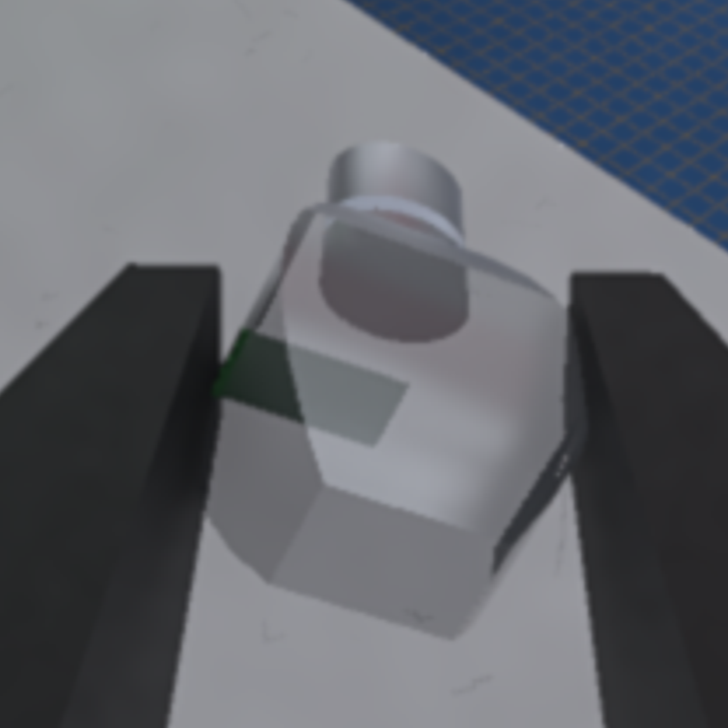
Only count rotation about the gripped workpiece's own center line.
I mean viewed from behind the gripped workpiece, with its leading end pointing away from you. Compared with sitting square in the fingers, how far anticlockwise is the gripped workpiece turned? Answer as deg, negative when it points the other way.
-23
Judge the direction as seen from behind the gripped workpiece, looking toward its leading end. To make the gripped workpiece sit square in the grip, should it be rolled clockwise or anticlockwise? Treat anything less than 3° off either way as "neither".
Anticlockwise
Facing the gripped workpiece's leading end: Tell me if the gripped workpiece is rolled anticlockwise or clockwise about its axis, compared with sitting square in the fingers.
Anticlockwise
